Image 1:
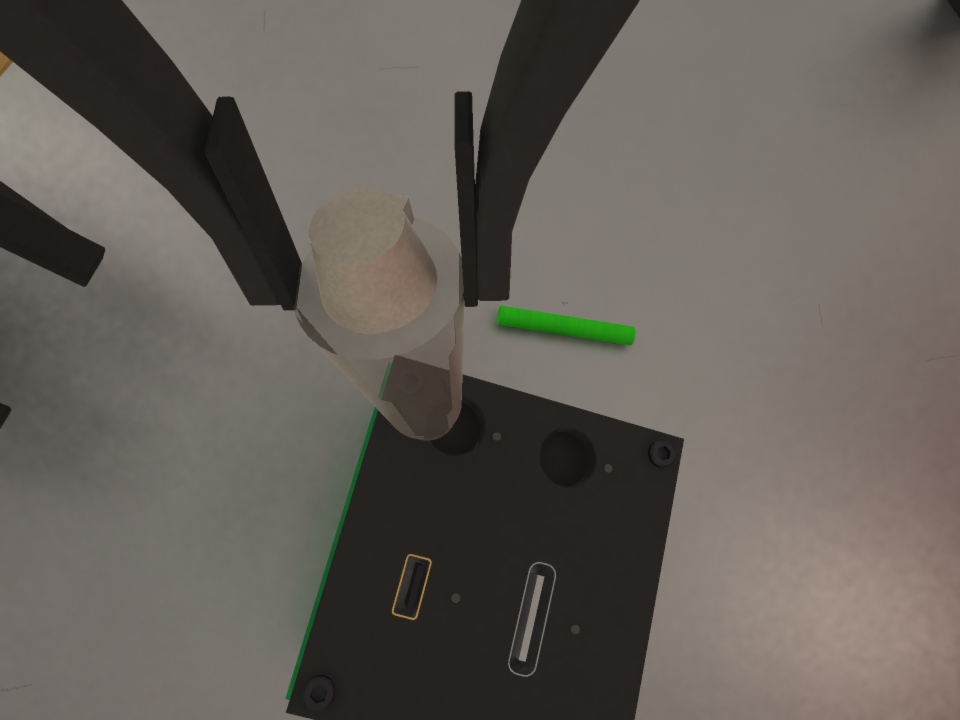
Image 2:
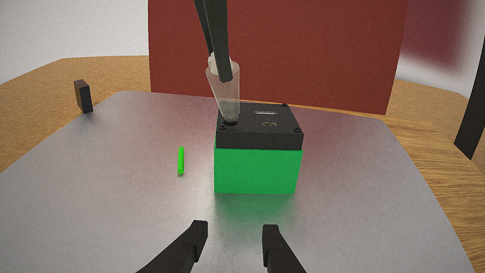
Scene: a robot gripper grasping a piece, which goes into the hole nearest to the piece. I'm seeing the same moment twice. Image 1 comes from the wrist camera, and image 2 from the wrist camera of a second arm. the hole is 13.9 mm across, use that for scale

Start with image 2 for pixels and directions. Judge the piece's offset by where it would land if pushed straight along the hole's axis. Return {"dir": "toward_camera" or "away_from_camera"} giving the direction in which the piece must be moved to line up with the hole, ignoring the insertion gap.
{"dir": "away_from_camera"}

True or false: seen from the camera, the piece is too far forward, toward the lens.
True

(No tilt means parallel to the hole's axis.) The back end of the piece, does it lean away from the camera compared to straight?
No

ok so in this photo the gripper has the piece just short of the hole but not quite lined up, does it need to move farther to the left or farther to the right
farther to the left

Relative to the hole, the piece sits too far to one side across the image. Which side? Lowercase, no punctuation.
right

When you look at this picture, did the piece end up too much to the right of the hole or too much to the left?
right

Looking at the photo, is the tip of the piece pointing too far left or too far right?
It's pointing too far right.

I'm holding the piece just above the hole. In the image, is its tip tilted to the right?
Yes
